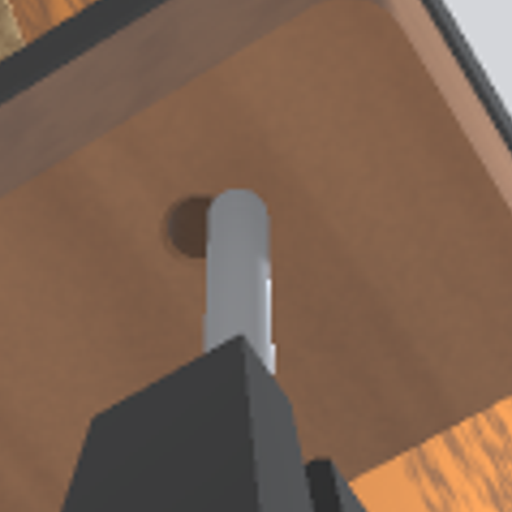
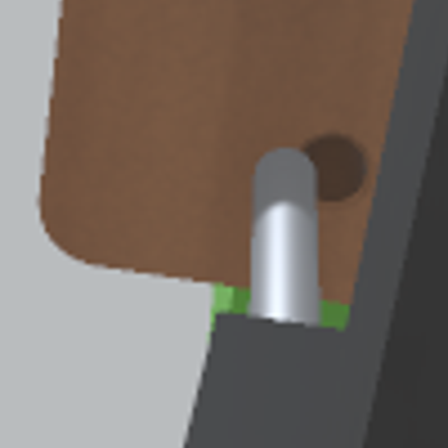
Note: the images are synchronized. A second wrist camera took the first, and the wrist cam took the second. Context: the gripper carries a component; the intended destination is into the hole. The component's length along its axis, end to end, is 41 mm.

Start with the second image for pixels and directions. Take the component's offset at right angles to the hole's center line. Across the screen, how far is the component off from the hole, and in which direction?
3.1 mm to the left
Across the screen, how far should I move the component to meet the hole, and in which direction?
3.1 mm to the right
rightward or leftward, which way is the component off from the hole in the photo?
leftward
